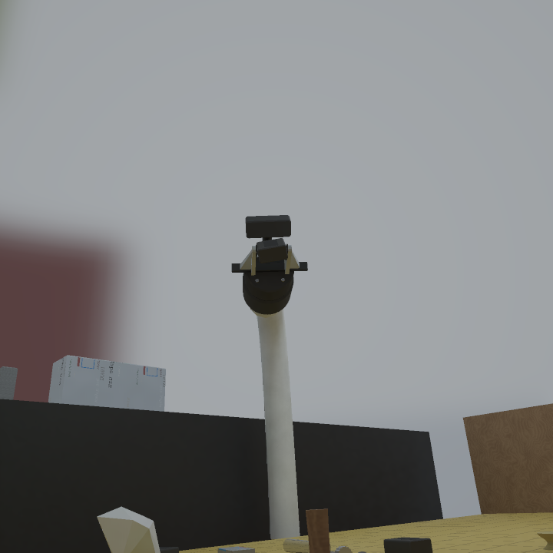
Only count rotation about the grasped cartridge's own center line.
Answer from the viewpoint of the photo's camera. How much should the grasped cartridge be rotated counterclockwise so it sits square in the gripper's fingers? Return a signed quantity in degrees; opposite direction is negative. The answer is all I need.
-9

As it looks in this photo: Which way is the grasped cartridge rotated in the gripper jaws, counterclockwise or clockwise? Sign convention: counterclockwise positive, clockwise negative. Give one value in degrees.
9
